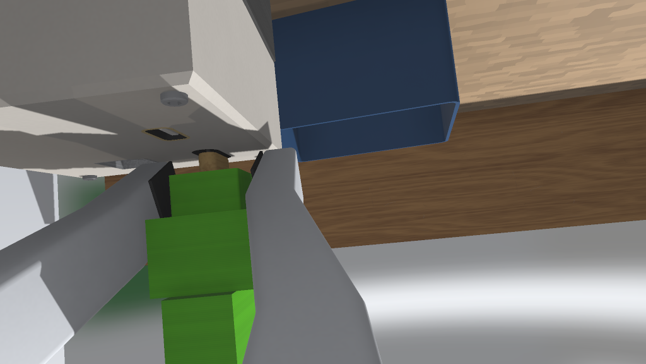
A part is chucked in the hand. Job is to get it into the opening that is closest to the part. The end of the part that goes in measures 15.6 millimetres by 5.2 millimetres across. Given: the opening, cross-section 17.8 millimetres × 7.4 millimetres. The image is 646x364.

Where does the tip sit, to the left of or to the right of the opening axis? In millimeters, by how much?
0 mm

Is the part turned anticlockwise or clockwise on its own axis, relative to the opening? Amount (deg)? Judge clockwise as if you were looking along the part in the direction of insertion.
0 deg

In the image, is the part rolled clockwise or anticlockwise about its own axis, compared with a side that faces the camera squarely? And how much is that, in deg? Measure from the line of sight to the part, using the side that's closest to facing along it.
19 deg anticlockwise
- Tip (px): (214, 156)
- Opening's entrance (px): (212, 154)
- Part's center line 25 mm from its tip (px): (220, 240)
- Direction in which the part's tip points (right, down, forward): [-0.10, -0.99, 0.09]
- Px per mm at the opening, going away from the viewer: 0.6
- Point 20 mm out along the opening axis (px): (217, 221)

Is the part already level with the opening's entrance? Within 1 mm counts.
Yes
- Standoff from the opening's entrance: 1 mm
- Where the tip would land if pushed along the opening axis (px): (213, 154)
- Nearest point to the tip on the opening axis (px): (212, 156)
